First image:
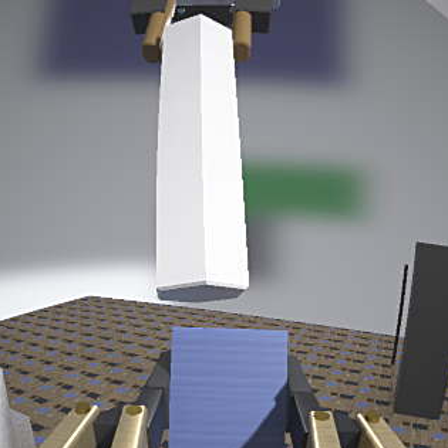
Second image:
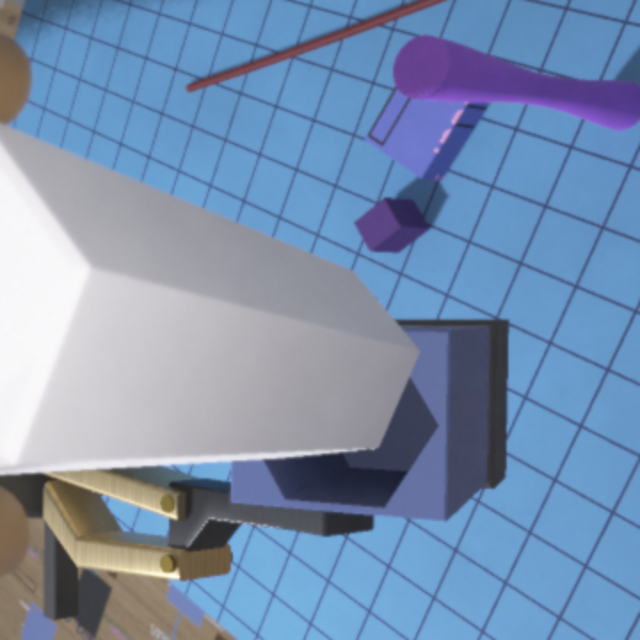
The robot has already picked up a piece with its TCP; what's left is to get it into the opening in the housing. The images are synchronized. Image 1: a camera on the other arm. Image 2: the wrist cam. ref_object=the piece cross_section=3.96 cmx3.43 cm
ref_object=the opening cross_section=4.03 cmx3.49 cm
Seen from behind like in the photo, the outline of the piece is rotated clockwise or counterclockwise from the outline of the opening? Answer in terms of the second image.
counterclockwise

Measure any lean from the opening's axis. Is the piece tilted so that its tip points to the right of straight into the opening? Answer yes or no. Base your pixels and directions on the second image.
yes

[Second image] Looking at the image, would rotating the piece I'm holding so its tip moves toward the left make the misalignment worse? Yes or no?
No

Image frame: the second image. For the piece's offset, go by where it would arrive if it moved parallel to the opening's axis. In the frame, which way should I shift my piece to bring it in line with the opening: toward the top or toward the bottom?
bottom

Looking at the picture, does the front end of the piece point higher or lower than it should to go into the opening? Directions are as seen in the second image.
lower

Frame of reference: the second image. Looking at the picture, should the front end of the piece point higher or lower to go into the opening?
higher

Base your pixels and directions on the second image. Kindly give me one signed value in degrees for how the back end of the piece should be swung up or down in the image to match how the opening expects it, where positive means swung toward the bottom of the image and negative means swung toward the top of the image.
+5°
